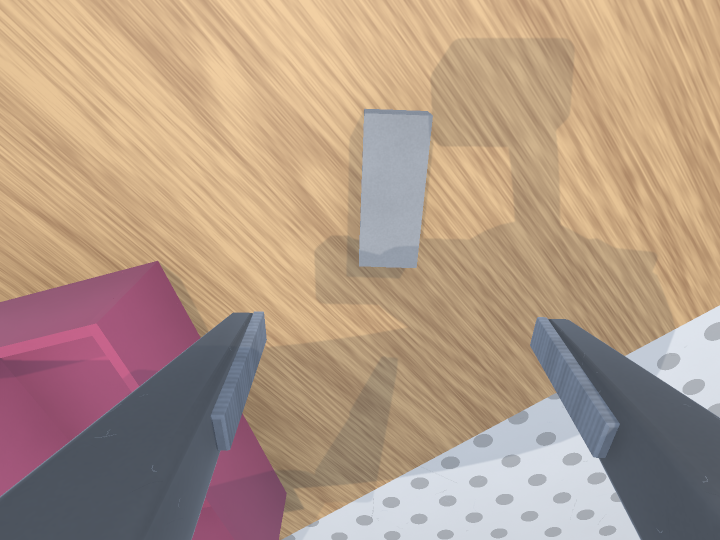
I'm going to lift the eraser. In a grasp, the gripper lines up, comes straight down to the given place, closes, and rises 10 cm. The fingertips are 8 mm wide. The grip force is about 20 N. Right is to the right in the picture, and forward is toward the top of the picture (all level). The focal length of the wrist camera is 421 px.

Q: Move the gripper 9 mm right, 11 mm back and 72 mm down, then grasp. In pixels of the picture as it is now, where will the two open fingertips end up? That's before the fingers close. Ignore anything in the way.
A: (328, 243) and (487, 246)

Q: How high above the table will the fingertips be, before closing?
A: 3 mm

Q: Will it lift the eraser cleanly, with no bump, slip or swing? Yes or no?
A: Yes
